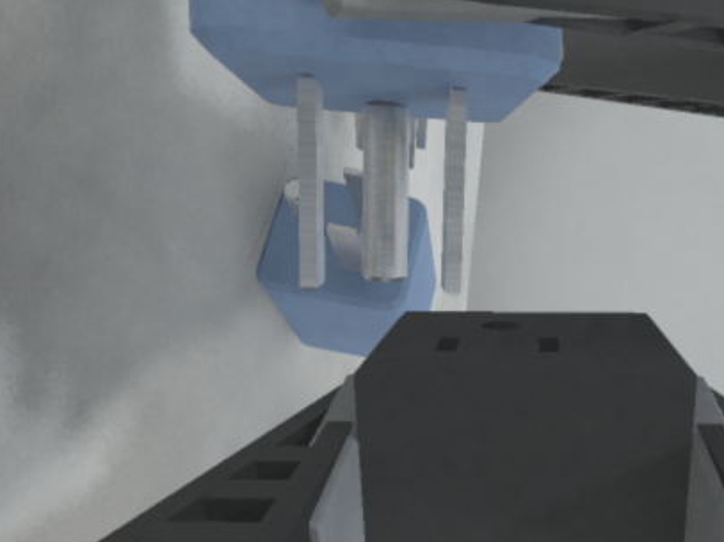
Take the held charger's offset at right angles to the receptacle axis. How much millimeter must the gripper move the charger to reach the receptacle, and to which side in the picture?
13 mm to the right
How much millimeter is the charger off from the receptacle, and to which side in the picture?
13 mm to the left
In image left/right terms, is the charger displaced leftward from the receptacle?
Yes
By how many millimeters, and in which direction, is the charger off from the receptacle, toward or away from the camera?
20 mm toward the camera
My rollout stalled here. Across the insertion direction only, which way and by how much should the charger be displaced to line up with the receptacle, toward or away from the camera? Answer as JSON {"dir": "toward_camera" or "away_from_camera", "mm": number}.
{"dir": "away_from_camera", "mm": 20}
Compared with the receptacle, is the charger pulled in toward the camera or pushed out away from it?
Pulled in
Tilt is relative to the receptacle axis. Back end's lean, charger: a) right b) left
a
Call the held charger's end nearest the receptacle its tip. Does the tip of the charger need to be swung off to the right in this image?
Yes.
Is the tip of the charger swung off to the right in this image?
No.
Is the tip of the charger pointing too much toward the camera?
Yes
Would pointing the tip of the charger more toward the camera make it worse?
Yes
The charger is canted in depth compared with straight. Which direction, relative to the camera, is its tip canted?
Toward the camera
